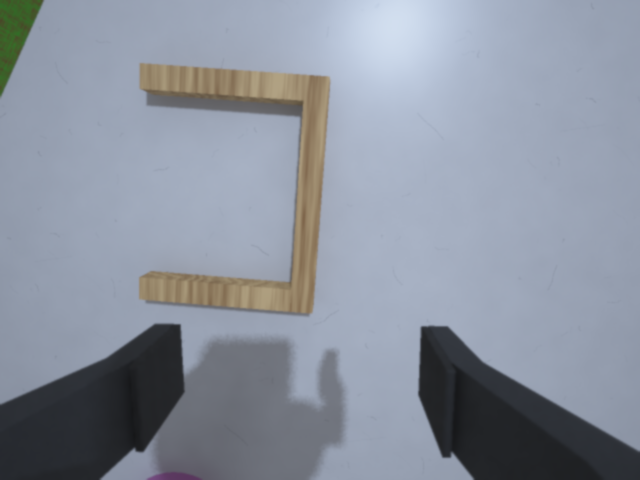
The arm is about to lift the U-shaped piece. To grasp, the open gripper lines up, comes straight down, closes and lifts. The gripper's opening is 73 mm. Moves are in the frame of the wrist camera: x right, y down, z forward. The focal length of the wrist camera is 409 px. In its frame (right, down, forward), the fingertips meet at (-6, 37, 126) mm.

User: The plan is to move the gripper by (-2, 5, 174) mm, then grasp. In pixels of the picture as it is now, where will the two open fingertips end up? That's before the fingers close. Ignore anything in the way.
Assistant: (259, 296) and (358, 297)

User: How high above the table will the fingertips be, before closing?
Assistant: 9 mm

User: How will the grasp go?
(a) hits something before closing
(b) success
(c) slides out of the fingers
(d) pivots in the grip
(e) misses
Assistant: a
